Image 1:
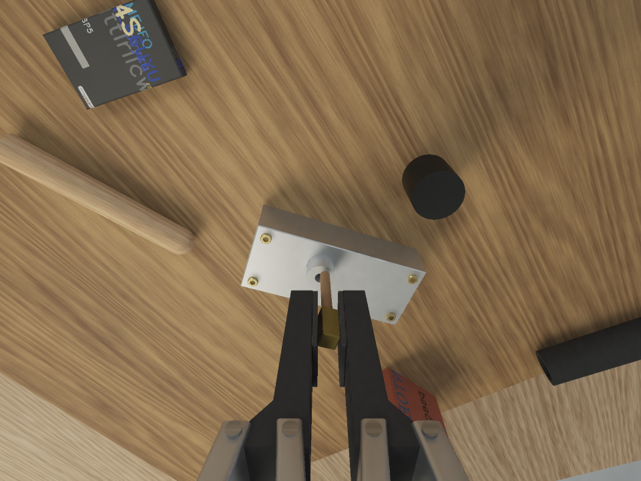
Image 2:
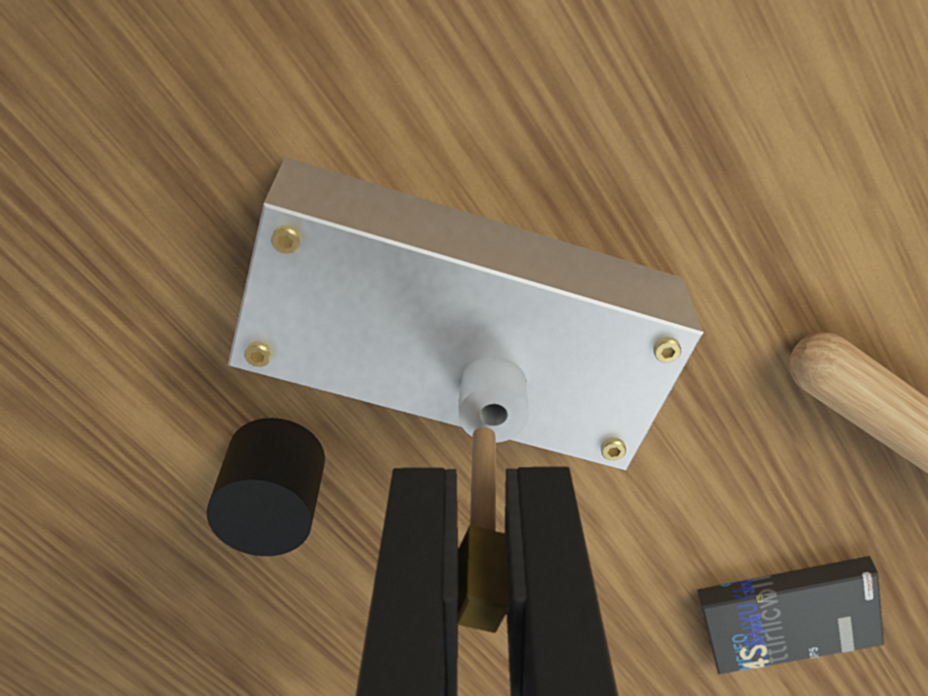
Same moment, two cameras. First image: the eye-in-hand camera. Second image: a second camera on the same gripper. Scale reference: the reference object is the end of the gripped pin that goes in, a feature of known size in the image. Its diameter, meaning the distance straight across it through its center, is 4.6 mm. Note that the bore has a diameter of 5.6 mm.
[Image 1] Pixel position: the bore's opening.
[320, 278]
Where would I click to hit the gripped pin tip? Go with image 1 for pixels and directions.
[324, 275]
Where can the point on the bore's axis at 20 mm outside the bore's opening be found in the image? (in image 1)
[321, 305]
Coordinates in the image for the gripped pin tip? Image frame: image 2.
[483, 435]
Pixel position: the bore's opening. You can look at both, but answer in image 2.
[493, 414]
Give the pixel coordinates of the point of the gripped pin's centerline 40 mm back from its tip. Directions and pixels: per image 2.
[482, 598]
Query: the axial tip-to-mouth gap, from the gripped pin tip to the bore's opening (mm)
2 mm
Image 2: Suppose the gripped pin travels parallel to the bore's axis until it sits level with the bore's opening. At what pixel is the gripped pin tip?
[483, 428]
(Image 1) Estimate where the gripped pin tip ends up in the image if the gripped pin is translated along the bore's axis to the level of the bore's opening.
[324, 272]
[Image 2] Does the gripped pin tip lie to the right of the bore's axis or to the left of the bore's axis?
Left
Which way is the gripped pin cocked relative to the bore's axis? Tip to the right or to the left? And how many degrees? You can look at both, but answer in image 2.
Right, 1°
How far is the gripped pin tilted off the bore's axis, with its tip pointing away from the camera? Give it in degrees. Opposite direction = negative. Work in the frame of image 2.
-2
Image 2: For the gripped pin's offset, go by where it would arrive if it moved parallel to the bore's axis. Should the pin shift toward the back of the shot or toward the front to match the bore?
Toward the front
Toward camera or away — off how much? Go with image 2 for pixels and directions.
3 mm away from the camera.
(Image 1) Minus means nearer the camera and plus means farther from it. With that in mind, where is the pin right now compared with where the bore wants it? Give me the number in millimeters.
-3 mm
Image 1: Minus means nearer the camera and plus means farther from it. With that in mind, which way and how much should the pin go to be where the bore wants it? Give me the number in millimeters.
+3 mm
